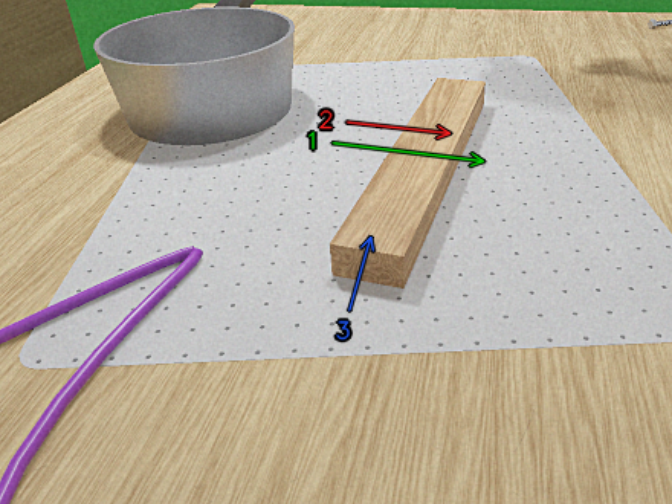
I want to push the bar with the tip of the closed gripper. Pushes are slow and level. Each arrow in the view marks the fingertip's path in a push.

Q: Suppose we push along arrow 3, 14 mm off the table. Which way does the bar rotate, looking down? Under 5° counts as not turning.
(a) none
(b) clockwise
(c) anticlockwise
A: a
